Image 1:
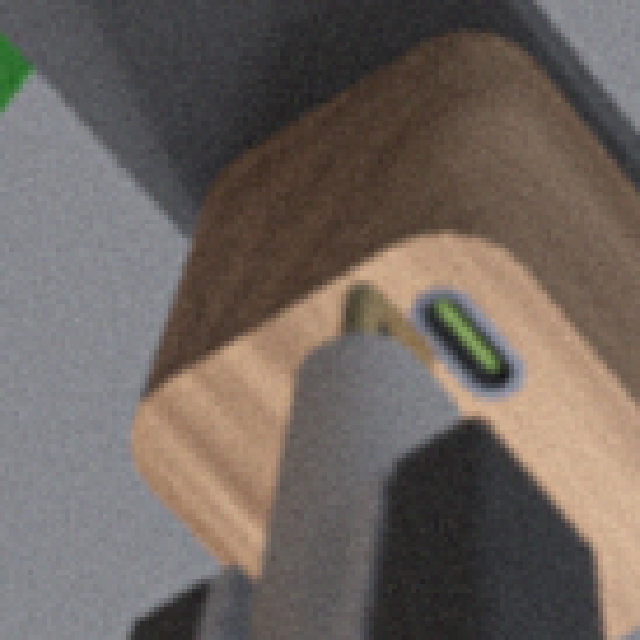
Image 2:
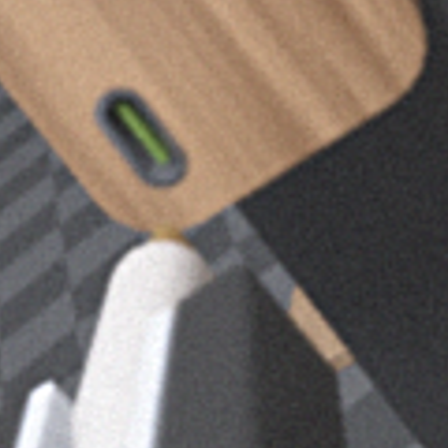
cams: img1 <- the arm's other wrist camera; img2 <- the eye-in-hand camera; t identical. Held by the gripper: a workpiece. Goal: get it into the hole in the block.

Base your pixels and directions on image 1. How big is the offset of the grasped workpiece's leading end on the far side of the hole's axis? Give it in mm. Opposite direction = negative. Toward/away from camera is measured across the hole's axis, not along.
-6.8
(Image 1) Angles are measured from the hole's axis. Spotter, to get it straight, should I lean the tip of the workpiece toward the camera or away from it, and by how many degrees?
Away from the camera, 4°
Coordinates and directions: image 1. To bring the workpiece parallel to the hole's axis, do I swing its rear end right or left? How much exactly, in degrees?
1° left
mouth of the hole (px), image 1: (467, 344)
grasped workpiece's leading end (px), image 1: (390, 322)
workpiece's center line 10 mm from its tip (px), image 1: (376, 433)
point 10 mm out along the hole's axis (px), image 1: (459, 439)
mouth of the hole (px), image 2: (141, 138)
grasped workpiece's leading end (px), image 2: (187, 261)
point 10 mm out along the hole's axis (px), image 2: (126, 198)
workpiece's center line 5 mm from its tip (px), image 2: (181, 292)
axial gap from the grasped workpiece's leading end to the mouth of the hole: 7.5 mm
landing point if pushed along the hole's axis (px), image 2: (195, 214)
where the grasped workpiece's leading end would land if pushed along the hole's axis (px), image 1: (400, 256)
